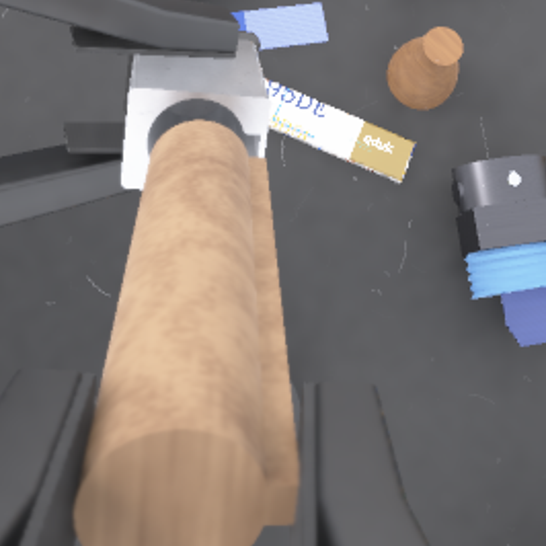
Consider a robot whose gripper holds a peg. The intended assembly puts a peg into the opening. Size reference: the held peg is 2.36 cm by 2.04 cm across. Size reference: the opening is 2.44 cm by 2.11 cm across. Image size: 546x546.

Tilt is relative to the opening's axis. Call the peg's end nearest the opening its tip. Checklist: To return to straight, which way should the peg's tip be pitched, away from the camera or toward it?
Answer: The tip should be pitched 3° toward the camera.

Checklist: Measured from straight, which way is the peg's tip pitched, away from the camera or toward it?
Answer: The tip is pitched 3° away from the camera.

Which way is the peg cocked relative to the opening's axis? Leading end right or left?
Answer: right

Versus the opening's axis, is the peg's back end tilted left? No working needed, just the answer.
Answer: yes

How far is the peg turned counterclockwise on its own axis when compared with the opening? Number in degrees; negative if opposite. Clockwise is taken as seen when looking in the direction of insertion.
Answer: 2

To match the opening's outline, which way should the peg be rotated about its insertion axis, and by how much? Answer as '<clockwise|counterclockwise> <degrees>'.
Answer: clockwise 2
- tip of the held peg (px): (199, 166)
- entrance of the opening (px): (196, 143)
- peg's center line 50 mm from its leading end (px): (190, 286)
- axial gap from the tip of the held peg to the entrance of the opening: 13 mm
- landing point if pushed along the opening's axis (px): (198, 142)
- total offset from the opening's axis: 0 mm
